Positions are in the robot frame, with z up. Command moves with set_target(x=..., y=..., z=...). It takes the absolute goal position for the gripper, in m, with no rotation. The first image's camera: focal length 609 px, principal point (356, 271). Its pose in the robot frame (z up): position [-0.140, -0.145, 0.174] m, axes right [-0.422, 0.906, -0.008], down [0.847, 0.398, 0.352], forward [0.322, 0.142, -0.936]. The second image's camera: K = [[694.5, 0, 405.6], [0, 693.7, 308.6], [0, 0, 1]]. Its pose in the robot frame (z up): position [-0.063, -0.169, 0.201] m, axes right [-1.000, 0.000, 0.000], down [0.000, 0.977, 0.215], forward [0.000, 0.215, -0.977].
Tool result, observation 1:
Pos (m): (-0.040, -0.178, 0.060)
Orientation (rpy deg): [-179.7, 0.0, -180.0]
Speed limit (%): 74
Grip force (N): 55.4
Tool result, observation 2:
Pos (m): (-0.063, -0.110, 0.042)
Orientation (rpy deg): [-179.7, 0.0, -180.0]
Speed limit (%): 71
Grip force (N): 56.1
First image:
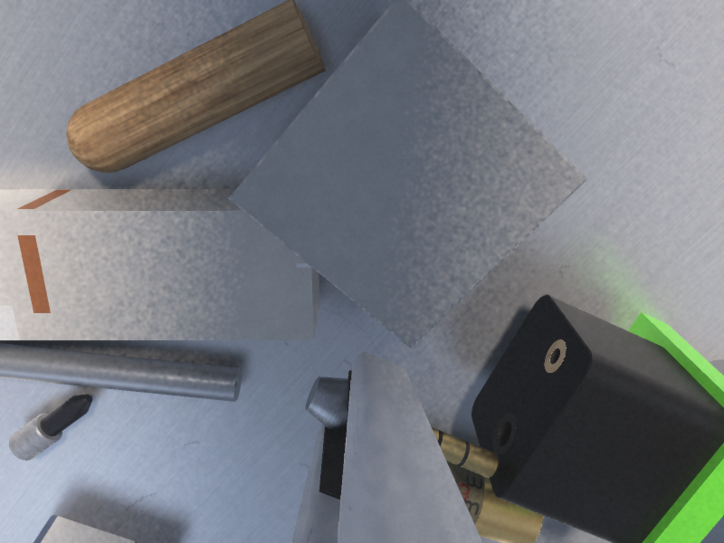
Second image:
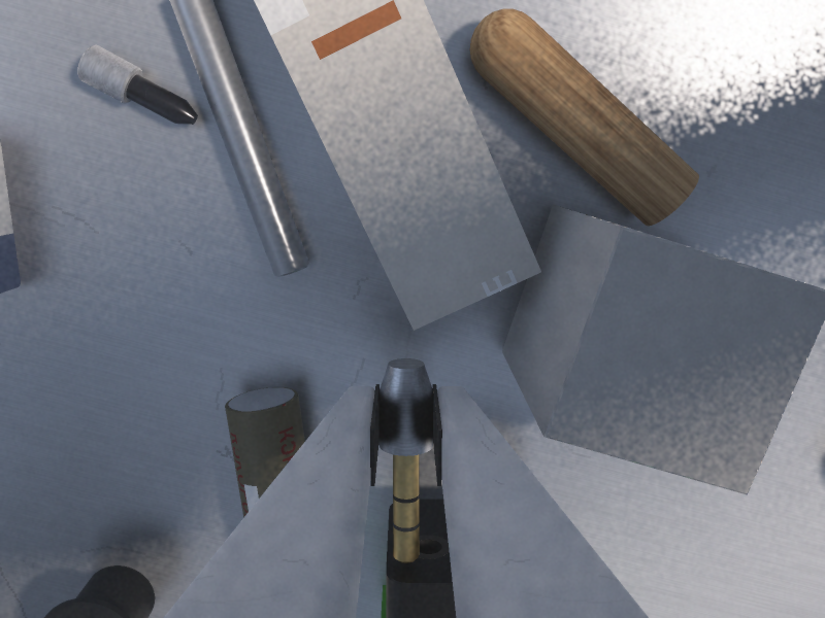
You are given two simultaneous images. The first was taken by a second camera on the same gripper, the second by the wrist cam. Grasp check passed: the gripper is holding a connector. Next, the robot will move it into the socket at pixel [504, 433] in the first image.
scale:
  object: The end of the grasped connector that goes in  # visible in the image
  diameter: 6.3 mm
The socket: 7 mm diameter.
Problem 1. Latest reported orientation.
[-179.7, 0.0, -180.0]

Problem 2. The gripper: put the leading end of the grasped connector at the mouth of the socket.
set_target(x=-0.069, y=-0.109, z=0.035)

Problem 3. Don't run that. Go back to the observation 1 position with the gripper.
set_target(x=-0.040, y=-0.178, z=0.060)
